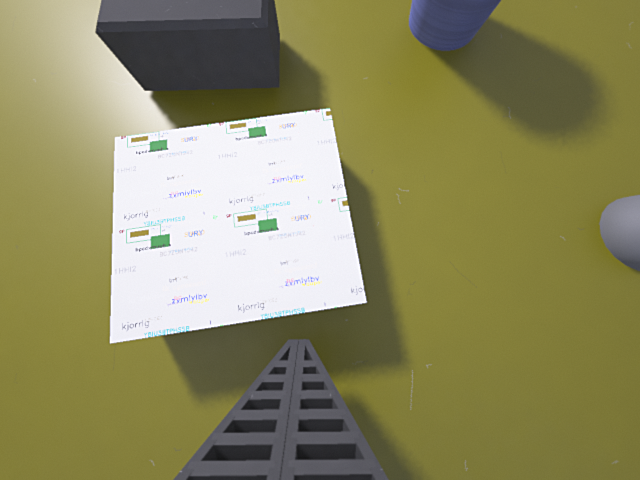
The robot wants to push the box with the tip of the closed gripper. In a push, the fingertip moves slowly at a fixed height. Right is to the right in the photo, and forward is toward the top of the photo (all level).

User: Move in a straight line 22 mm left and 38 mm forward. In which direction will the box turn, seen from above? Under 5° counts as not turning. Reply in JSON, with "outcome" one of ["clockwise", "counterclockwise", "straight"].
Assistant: {"outcome": "straight"}

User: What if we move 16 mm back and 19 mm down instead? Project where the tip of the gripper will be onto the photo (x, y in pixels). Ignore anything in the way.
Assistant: (301, 372)

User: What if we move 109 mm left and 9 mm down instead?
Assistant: (74, 342)

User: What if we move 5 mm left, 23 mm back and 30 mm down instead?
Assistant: (293, 382)

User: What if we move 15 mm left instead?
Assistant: (266, 346)

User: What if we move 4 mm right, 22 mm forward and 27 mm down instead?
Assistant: (311, 296)

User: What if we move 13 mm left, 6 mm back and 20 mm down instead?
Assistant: (276, 351)
